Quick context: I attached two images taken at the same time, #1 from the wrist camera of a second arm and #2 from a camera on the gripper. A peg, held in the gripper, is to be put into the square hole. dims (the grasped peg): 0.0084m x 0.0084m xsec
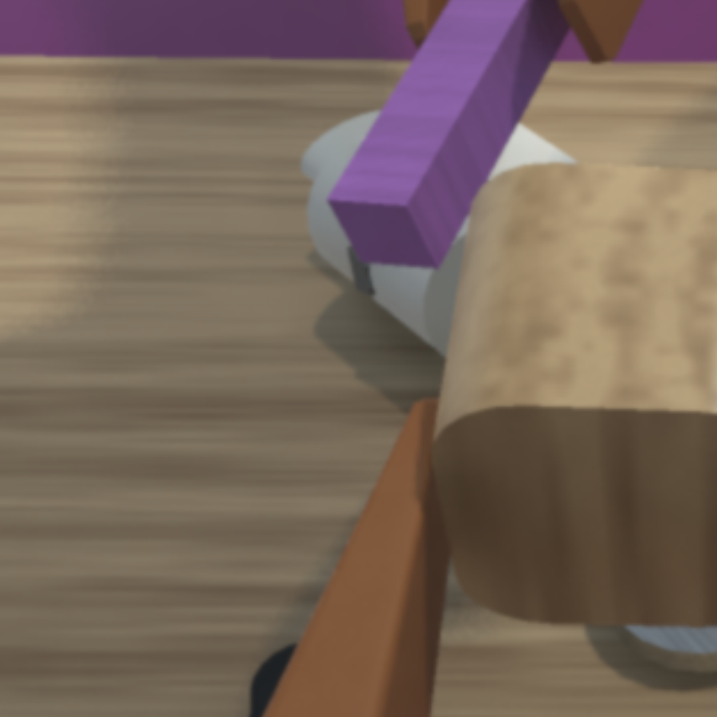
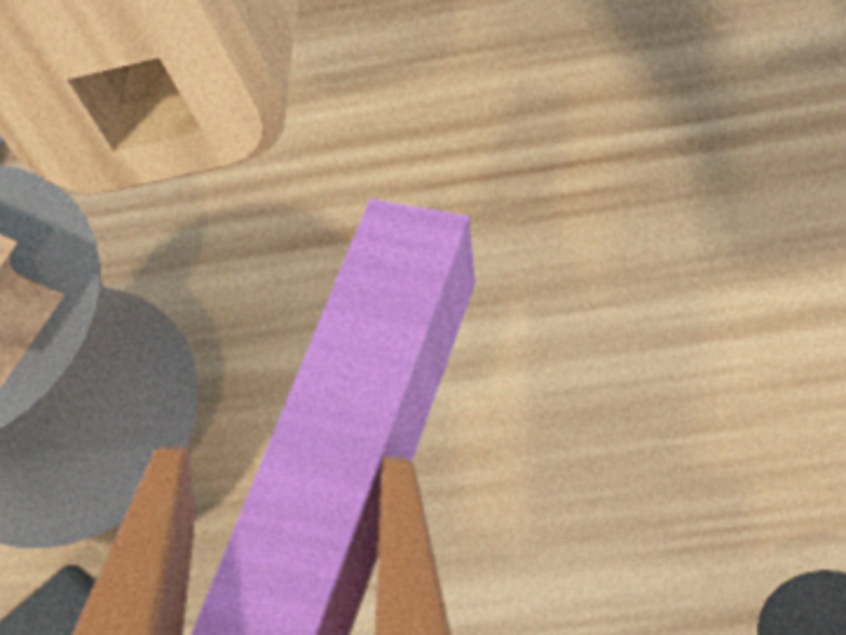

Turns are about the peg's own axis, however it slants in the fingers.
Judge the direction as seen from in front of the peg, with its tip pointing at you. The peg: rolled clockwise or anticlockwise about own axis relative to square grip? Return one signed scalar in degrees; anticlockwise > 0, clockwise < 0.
-7
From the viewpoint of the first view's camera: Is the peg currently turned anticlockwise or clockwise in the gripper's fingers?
Clockwise
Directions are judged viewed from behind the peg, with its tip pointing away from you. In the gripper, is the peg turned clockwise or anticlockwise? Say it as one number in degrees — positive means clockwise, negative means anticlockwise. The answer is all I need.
-7
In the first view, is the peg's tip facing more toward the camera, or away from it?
Toward
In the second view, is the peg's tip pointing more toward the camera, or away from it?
Away
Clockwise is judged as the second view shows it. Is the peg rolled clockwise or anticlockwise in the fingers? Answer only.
Anticlockwise
